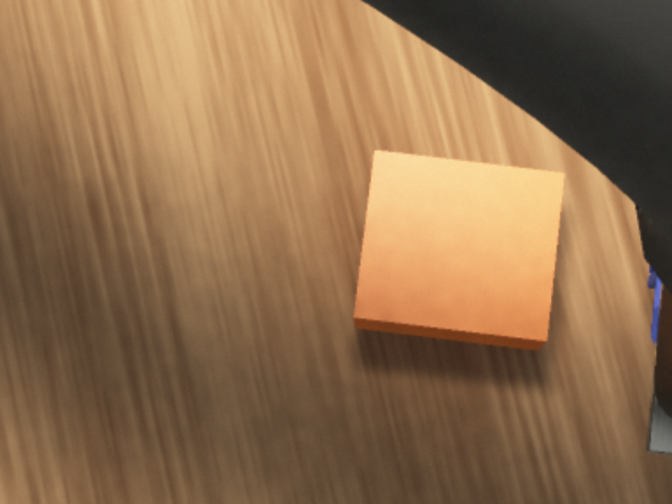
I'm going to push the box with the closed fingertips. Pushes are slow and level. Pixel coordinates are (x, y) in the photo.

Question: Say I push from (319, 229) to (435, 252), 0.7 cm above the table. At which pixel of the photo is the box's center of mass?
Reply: (457, 251)

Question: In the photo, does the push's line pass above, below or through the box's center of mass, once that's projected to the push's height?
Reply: Through it

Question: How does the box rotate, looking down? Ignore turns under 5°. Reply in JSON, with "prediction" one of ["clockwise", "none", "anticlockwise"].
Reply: {"prediction": "none"}
